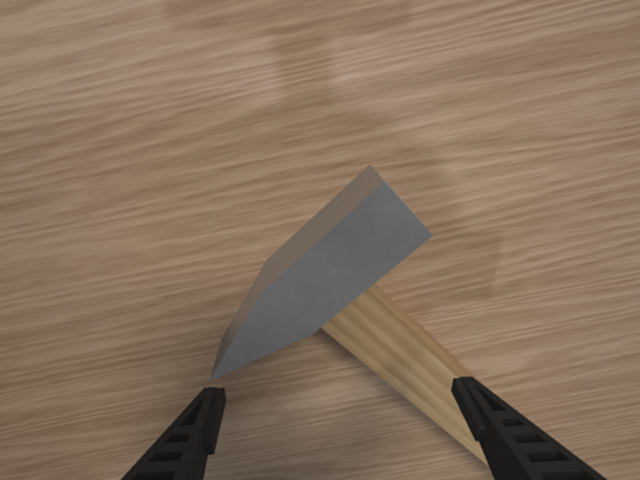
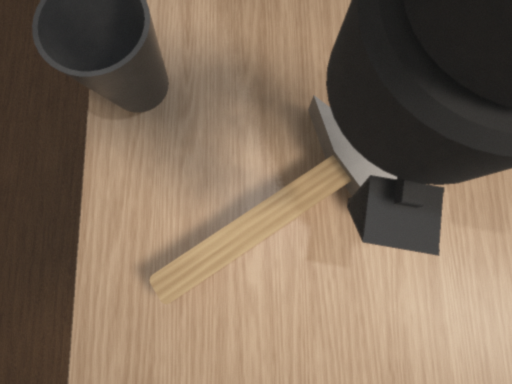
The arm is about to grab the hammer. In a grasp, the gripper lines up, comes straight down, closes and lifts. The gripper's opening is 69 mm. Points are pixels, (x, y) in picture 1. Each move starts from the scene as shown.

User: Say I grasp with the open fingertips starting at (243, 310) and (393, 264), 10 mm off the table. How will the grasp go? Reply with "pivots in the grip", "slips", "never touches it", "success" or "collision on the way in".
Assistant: collision on the way in

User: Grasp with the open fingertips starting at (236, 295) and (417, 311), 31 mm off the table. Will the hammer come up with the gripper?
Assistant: No
